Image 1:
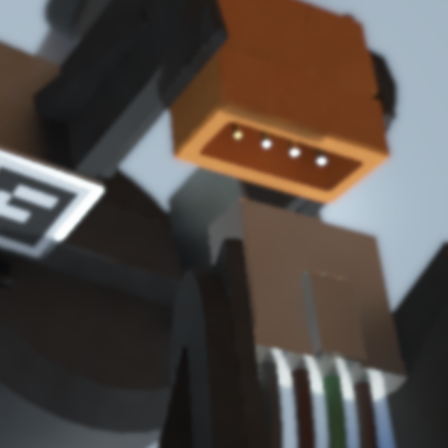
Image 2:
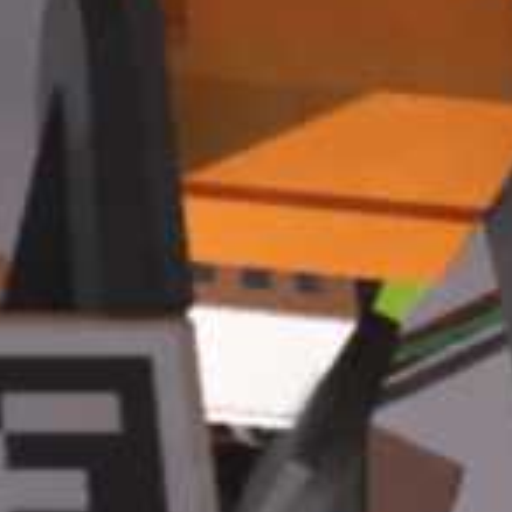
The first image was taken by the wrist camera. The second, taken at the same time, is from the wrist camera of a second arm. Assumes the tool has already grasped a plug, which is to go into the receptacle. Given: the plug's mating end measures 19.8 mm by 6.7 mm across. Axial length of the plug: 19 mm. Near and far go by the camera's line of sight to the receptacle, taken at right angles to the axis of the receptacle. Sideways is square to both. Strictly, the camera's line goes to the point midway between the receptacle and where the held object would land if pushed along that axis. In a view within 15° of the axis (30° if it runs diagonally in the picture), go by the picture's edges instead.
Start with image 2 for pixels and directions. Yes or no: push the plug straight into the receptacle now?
Yes. It's lined up and straight, so slide it straight in.
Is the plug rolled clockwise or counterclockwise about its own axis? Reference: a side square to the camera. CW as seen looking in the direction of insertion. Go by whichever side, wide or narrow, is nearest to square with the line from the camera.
Clockwise
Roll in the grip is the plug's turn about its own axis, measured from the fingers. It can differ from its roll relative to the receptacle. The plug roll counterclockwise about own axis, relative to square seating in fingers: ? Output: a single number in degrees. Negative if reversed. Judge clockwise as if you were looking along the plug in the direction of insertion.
-22
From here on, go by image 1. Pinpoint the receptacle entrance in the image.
[282, 158]
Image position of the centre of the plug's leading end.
[293, 230]
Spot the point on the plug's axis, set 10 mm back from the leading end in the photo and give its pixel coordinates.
[304, 304]
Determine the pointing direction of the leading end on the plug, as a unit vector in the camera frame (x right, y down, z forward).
[0.00, -0.88, 0.47]
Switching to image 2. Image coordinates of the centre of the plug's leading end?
[229, 273]
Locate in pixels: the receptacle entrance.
[261, 202]
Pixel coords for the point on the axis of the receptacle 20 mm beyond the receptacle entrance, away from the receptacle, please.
[204, 330]
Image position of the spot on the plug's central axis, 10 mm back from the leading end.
[202, 332]
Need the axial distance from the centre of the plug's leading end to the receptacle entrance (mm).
11
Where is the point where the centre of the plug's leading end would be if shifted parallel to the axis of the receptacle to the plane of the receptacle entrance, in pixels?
[261, 200]
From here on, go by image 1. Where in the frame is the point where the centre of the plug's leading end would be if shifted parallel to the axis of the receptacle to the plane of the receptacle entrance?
[282, 157]
